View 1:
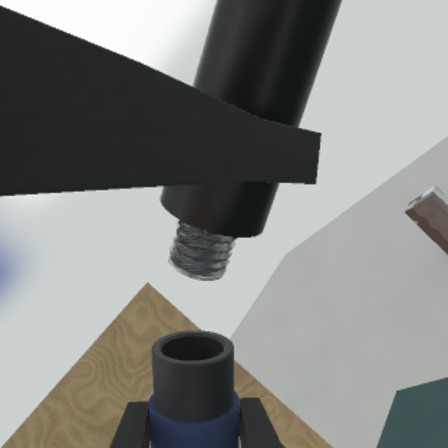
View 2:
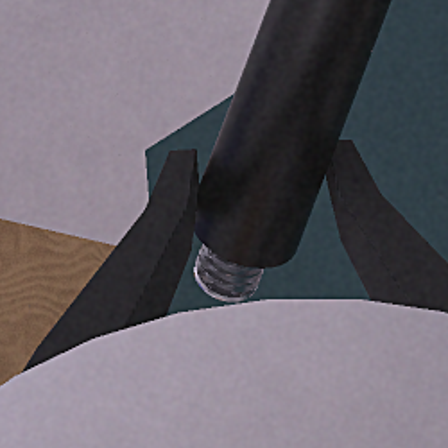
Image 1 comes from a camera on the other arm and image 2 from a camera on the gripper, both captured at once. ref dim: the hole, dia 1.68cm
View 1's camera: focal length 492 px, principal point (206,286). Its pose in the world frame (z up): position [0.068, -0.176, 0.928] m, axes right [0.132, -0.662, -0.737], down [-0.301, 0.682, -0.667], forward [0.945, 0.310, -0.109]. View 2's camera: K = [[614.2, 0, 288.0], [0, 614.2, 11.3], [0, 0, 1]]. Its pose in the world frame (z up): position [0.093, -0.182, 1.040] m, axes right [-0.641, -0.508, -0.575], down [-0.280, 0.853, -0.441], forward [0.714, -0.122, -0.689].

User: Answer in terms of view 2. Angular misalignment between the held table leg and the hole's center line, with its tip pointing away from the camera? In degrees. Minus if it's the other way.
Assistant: -2
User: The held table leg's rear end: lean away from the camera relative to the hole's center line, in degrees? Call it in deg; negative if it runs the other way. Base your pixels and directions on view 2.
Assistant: 2
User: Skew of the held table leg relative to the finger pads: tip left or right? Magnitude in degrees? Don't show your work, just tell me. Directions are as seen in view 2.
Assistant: 21° left
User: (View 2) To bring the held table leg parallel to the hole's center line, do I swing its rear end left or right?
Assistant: Left
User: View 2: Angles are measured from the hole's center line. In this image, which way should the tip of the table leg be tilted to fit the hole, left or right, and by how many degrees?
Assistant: Right, 21 degrees
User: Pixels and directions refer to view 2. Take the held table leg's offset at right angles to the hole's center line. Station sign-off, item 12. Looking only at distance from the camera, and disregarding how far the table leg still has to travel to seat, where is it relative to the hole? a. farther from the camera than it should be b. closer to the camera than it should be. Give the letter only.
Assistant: a
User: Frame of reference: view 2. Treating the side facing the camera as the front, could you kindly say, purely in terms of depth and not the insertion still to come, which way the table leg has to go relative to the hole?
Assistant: Toward the front
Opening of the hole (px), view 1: (192,345)
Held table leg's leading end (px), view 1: (195,265)
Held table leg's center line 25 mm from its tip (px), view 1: (224,174)
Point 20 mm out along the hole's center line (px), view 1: (190,274)
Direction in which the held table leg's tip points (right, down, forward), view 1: [-0.28, 0.84, 0.47]
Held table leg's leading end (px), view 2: (224,277)
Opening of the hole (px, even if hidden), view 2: (229,350)
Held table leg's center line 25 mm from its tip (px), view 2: (257,191)
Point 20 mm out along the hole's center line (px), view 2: (225,290)
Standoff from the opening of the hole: 21.9 mm
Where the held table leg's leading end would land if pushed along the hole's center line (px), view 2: (229,343)
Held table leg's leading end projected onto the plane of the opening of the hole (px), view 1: (197,343)
